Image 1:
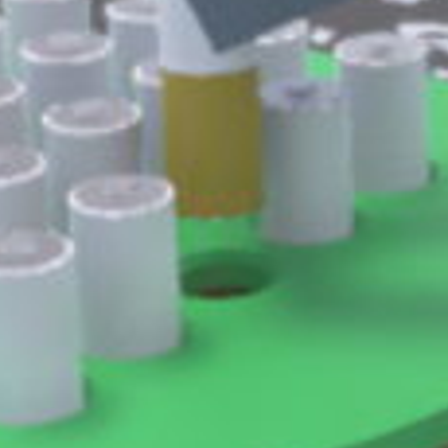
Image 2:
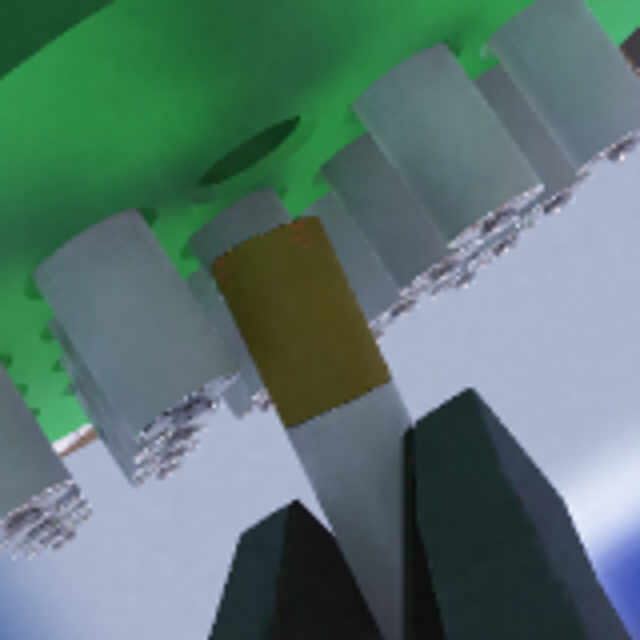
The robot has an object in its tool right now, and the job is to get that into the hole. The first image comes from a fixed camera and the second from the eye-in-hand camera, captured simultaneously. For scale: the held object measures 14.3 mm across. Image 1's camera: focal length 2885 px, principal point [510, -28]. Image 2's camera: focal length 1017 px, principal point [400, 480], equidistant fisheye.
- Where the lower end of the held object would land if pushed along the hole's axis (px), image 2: [226, 184]
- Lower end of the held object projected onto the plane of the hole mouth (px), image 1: [218, 260]

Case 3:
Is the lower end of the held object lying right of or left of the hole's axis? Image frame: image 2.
Left

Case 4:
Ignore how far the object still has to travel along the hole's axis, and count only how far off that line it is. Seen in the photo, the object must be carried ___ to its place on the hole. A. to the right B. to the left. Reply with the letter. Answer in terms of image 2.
A
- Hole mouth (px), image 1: [221, 273]
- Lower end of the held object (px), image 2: [263, 240]
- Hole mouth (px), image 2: [254, 160]

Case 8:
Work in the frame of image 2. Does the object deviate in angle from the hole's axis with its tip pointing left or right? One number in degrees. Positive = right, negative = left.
9

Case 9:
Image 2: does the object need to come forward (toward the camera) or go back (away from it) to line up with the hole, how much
forward, 2 mm

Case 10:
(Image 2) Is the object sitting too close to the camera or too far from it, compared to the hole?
Too far
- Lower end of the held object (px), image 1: [215, 208]

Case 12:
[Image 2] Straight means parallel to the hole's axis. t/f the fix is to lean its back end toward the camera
true

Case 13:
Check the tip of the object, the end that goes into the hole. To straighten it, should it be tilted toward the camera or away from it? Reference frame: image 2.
Away from it
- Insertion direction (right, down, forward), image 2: [-0.55, -0.83, -0.07]
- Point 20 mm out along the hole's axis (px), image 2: [346, 299]
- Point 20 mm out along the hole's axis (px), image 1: [215, 146]
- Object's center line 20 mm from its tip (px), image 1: [210, 75]

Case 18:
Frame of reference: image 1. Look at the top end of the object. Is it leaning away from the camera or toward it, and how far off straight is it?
Away from the camera, 9 degrees
